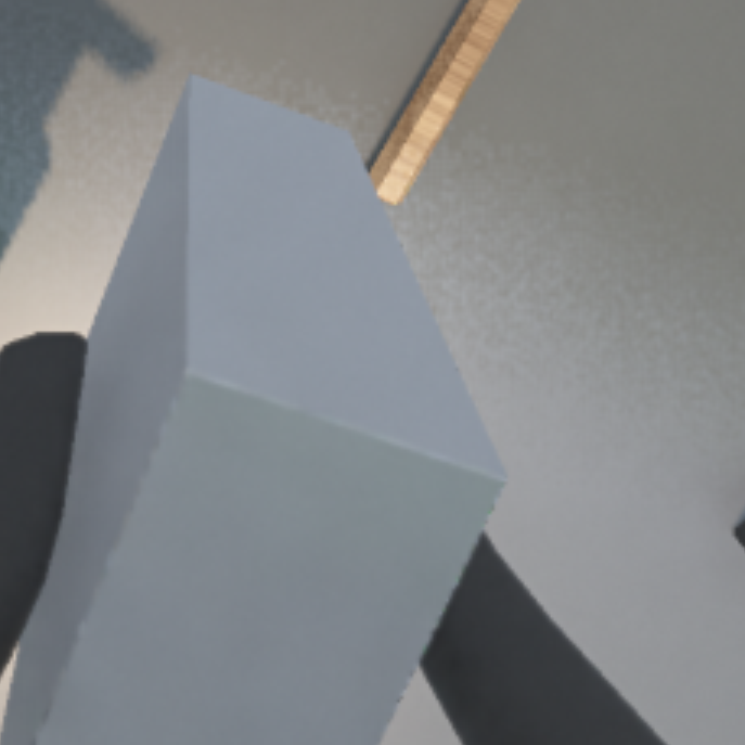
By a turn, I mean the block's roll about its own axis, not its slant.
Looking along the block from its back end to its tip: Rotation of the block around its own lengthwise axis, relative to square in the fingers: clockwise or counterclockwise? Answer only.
clockwise
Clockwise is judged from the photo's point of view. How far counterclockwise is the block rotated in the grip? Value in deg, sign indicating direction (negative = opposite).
-21
